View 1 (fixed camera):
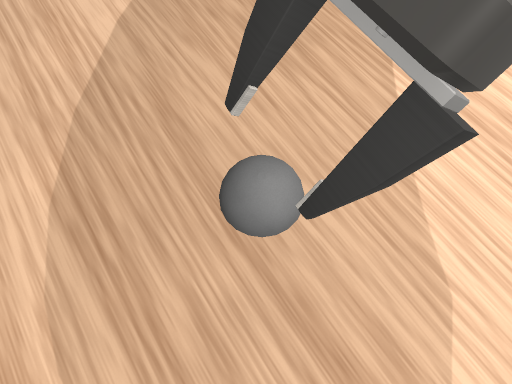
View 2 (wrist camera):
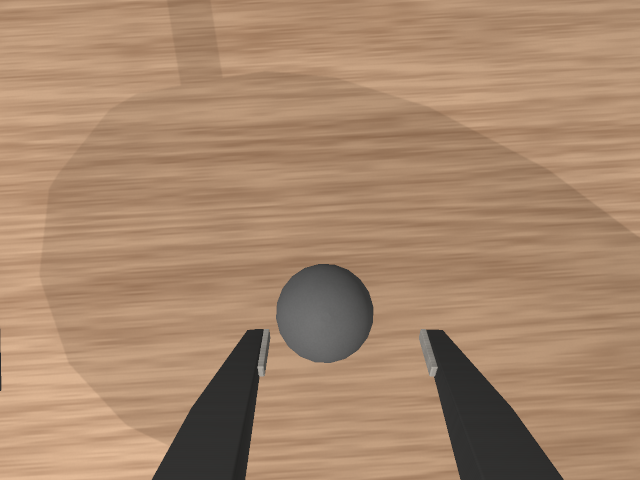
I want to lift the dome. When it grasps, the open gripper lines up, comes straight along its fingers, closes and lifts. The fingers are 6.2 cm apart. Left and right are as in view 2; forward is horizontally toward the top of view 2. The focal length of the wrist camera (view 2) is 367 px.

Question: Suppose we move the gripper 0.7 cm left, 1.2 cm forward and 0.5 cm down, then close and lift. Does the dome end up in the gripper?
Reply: No.

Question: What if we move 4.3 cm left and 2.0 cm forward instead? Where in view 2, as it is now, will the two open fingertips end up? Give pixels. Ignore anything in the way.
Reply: [168, 284] and [315, 284]

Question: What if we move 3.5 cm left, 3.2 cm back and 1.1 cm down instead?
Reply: [191, 404] and [333, 404]
